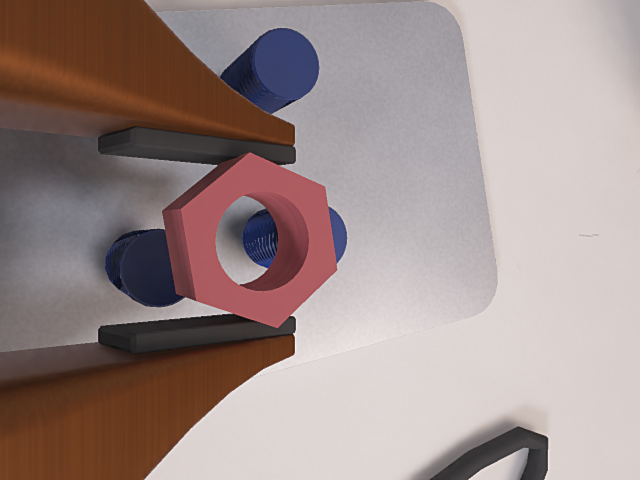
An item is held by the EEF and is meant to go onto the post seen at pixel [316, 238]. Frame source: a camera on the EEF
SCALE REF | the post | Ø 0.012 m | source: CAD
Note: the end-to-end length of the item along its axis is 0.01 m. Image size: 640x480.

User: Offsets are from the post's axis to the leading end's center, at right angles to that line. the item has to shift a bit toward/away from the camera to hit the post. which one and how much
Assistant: away, 16.3 mm

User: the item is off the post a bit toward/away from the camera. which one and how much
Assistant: toward, 16.3 mm

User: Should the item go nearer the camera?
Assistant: No

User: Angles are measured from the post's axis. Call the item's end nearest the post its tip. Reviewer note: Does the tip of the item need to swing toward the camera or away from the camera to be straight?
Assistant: The tip needs to swing 3° away from the camera.
